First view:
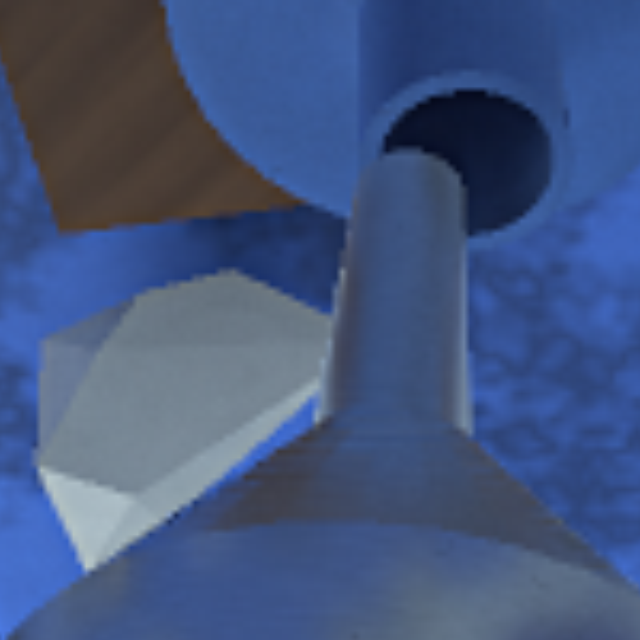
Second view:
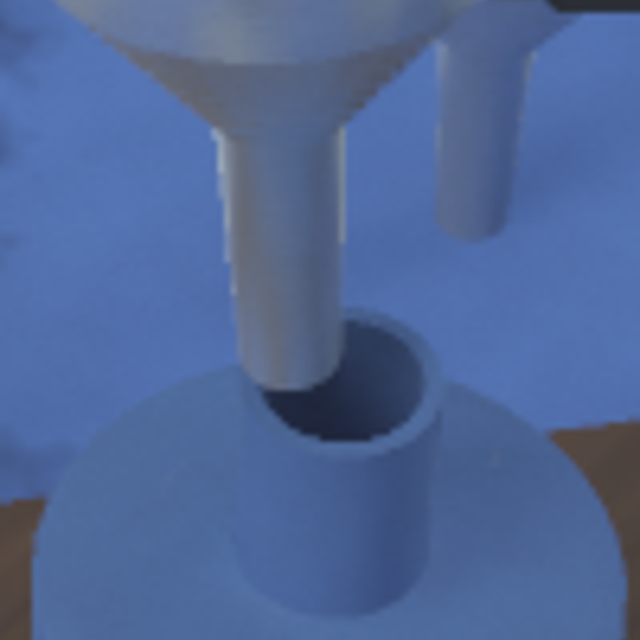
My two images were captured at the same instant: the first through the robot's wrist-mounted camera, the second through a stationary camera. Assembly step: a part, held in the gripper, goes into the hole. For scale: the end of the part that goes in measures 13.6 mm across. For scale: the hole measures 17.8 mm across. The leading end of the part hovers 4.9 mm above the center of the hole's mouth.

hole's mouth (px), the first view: (465, 165)
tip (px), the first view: (409, 196)
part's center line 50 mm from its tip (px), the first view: (380, 577)
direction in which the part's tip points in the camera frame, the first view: [0.07, -0.70, 0.72]
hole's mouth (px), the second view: (341, 380)
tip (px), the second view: (289, 352)
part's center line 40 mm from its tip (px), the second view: (279, 85)
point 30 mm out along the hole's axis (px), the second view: (355, 185)
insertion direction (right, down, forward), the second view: [0.02, 0.70, 0.72]
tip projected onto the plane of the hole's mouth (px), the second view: (288, 383)
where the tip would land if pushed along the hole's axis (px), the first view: (408, 167)
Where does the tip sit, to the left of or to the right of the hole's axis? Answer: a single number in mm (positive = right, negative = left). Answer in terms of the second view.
-6
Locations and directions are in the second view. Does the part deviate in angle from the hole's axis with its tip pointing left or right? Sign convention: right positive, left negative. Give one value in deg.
4
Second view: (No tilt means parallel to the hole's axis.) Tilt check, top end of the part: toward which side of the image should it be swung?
Right
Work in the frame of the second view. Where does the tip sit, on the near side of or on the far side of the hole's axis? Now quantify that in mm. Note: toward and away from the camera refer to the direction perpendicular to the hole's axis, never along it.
near side, 1 mm
